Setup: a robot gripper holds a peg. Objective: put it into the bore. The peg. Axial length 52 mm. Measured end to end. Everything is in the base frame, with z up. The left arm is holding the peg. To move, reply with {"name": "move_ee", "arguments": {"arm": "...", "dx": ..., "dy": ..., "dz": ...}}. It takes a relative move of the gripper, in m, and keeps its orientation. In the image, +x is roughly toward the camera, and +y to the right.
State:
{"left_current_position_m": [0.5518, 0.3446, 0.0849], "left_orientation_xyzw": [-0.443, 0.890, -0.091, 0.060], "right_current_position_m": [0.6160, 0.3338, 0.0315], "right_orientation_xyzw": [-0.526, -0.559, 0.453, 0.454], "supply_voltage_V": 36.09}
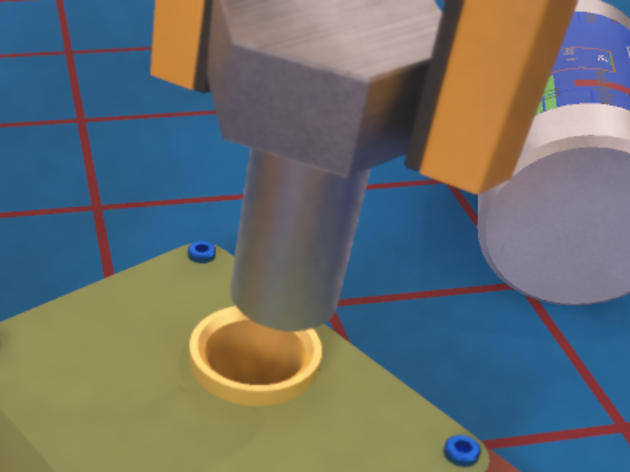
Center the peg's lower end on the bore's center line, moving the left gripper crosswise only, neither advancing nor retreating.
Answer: {"name": "move_ee", "arguments": {"arm": "left", "dx": -0.0083, "dy": -0.0040, "dz": 0.0000}}
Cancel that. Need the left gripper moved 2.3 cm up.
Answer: {"name": "move_ee", "arguments": {"arm": "left", "dx": 0.0000, "dy": 0.0000, "dz": 0.0230}}
